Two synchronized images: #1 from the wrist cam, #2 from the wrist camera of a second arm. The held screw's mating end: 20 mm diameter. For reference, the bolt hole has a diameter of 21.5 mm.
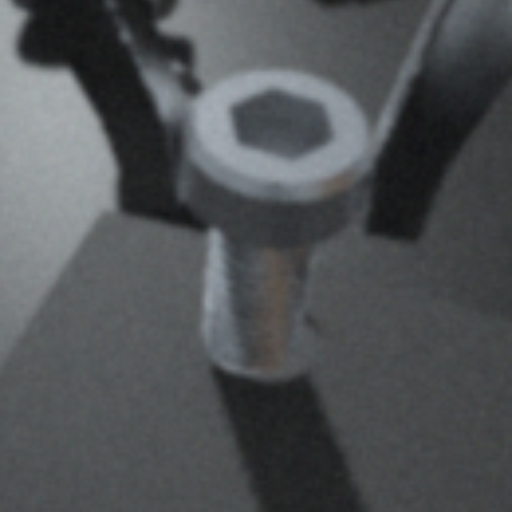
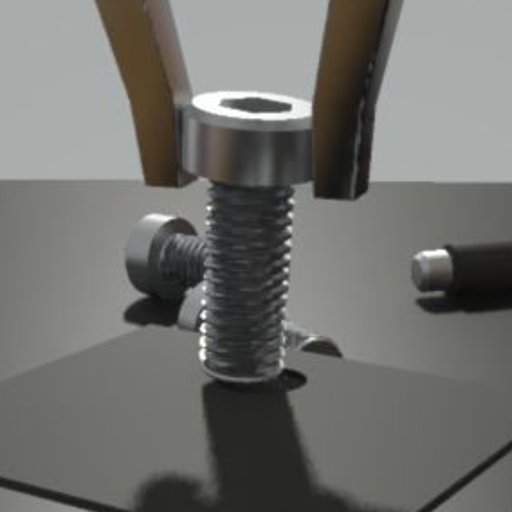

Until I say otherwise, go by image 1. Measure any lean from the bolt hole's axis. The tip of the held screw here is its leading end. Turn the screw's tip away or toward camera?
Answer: toward
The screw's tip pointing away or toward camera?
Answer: away
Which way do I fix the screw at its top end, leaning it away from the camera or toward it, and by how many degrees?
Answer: Away from the camera, 4°
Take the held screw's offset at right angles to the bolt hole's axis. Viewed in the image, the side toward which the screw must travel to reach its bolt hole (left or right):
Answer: Right
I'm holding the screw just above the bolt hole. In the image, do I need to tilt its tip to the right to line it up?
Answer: Yes
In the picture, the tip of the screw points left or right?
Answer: left
